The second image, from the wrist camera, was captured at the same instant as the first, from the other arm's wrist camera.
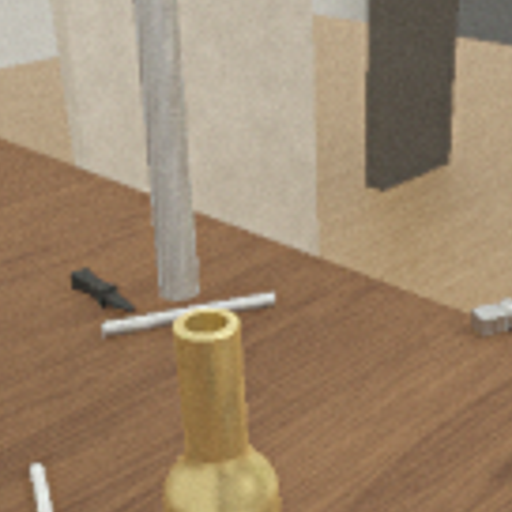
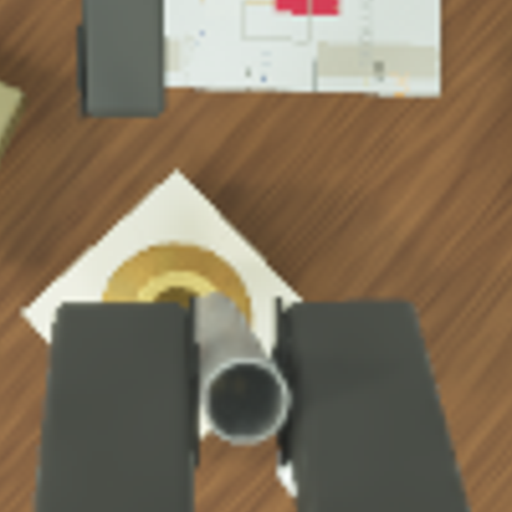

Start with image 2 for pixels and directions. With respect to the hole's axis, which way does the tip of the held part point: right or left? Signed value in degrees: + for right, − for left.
0
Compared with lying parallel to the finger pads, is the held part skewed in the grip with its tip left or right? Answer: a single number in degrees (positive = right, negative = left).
0
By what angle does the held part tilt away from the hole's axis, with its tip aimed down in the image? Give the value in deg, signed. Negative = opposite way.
-4
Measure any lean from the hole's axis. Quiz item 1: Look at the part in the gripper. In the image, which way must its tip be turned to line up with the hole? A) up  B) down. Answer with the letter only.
B
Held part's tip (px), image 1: (179,292)
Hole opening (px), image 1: (206,322)
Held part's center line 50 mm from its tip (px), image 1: (158,37)
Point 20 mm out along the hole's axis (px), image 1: (198,233)
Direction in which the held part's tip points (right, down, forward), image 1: [0.01, 0.90, 0.43]
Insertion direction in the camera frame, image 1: [0.01, 0.87, 0.49]
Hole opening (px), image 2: (178,318)
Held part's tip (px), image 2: (213,320)
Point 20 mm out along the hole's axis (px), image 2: (180,318)
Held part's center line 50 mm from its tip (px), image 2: (226,353)
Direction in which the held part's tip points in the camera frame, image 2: [0.00, 0.13, 0.99]
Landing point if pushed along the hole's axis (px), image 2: (212,320)
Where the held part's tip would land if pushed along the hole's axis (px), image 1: (182,321)
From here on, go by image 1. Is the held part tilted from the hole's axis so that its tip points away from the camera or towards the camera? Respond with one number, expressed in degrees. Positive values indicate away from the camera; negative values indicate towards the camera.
-4
